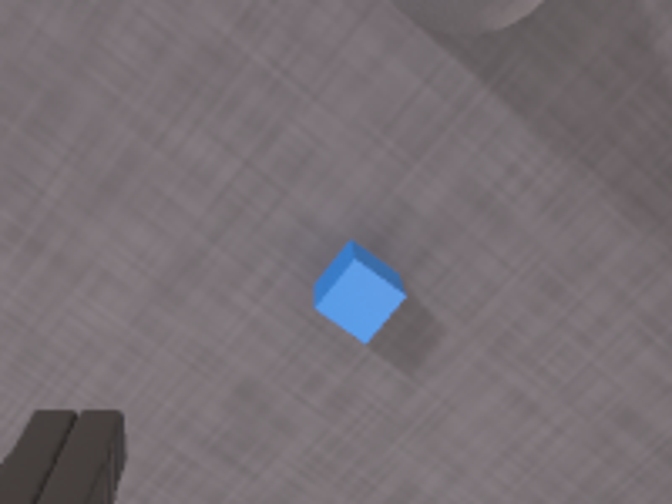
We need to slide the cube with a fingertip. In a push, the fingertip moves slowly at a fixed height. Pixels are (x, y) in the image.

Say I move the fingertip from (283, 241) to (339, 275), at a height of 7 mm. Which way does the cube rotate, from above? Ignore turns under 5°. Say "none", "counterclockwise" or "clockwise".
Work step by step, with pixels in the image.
In the image, it goes mostly right.
The center of mass is at (358, 290).
The push's line passes through the center of mass.
Pushing right, through the center of mass, slides it with almost no turn.
Answer: none
